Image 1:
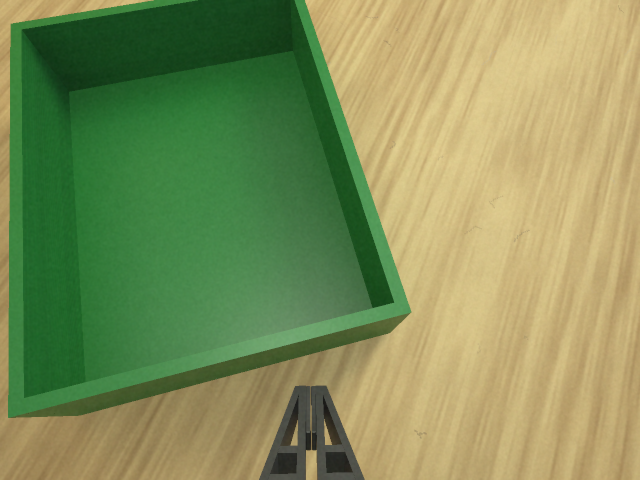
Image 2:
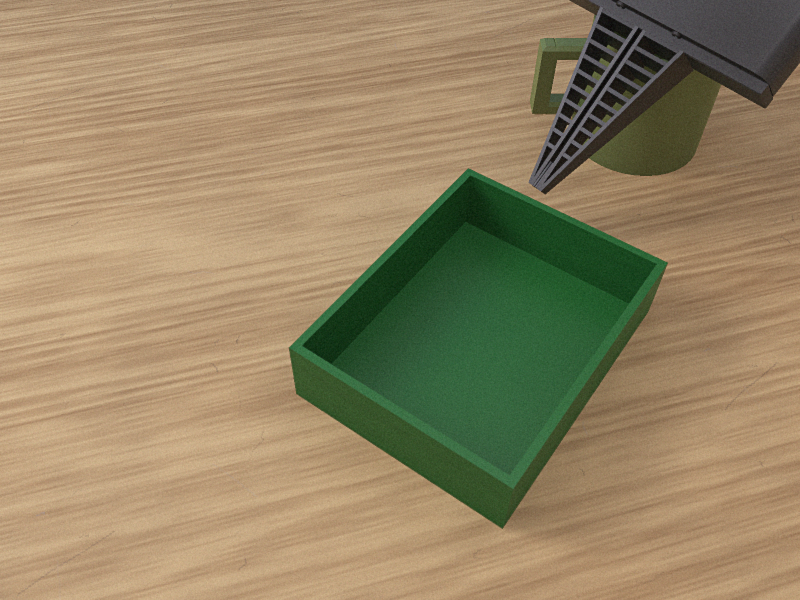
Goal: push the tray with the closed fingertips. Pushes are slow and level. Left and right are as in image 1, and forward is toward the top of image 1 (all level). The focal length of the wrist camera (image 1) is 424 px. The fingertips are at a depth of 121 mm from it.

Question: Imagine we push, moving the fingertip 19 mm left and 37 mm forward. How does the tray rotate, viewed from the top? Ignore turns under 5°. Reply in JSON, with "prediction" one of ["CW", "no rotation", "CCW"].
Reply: {"prediction": "no rotation"}

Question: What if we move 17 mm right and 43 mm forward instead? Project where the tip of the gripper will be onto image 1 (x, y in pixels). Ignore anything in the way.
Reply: (364, 254)

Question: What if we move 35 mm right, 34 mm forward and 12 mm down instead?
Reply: (412, 290)
